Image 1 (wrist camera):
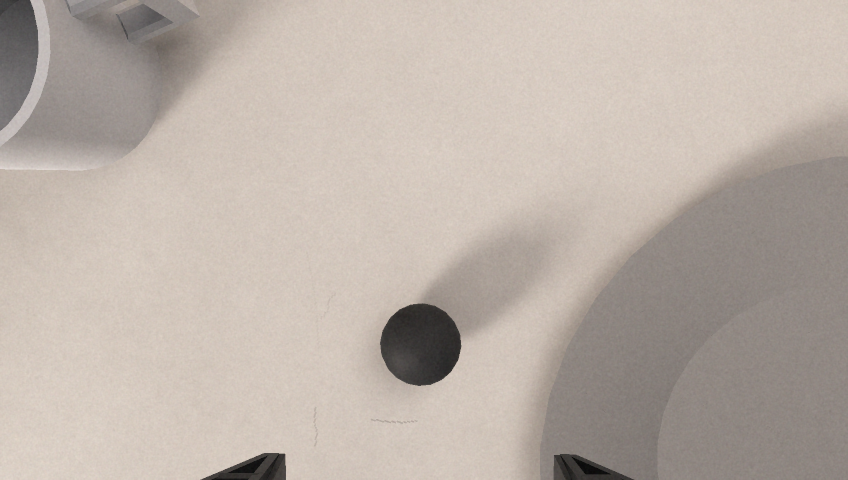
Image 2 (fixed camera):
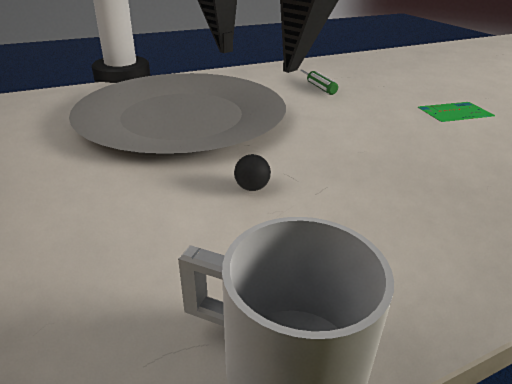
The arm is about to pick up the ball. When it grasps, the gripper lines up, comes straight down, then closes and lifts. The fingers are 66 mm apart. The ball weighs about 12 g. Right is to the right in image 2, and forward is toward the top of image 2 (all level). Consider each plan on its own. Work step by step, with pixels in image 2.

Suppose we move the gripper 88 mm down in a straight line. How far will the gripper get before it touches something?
Path of the gripper's tip: [256, 60] to [254, 159]
Height above the table: 118 mm to 30 mm
Nothing is in the way.
Answer: All the way

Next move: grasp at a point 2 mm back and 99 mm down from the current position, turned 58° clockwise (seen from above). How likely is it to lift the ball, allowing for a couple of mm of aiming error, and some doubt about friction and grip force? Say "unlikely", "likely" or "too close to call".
Open fingertips: [245, 189] and [262, 154]
Their height above the table: 20 mm
Way in: clear.
The fingers overlap it by 14 mm from their tips.
Width at the pads: 32 mm
Once gripped, the pads press on it about 10° from head-on.
Weight: about 12 g
Center of mass: [252, 172], 2 mm horizontally from the middle of where it's gripped
The pads can hold that.
Answer: likely
